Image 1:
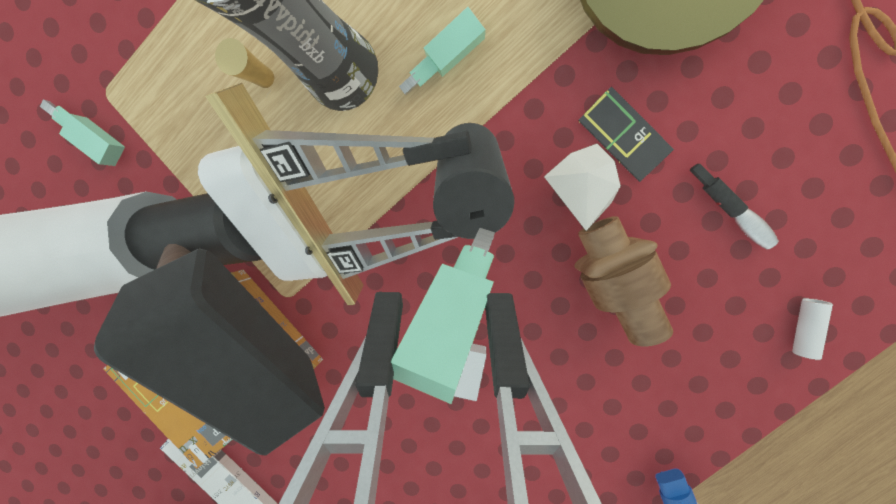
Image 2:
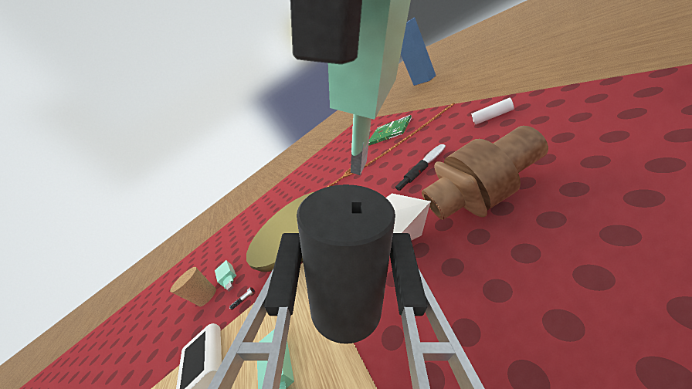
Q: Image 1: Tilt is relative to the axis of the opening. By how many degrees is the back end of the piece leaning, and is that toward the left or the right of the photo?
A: 20.4°, toward the left.
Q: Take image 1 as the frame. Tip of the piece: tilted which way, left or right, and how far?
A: 20.4° to the right
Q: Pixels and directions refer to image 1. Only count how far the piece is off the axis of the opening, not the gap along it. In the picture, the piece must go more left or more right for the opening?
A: More left
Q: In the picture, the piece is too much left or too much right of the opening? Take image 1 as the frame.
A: Too much right
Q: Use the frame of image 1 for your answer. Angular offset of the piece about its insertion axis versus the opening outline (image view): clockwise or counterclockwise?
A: clockwise
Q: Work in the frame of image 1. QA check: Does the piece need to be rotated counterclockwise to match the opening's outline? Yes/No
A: Yes
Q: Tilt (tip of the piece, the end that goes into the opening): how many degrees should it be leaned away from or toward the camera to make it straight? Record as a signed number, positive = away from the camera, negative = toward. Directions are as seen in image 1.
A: 2.9°
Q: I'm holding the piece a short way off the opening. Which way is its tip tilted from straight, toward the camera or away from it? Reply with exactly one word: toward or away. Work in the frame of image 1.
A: toward
